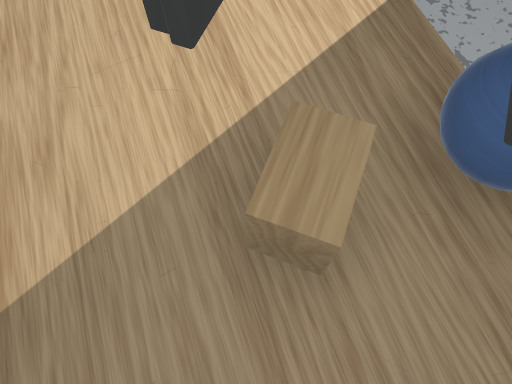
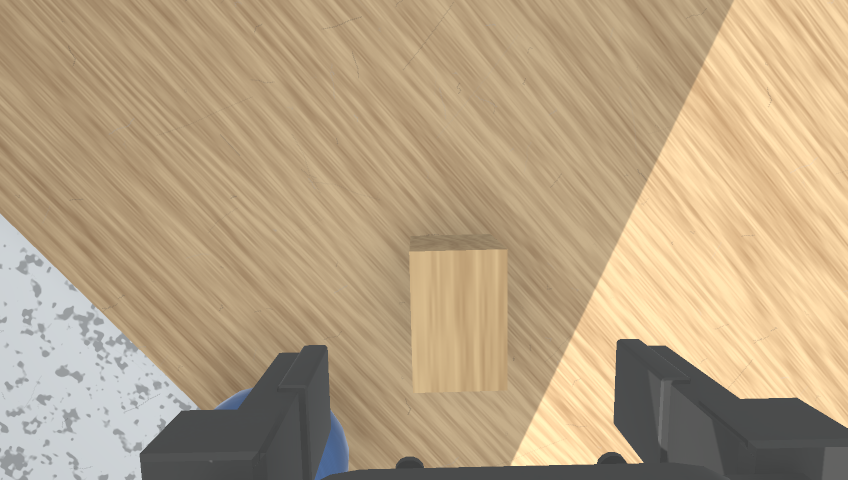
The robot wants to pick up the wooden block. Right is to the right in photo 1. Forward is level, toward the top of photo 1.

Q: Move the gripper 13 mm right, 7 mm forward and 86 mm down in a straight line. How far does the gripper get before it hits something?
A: All the way
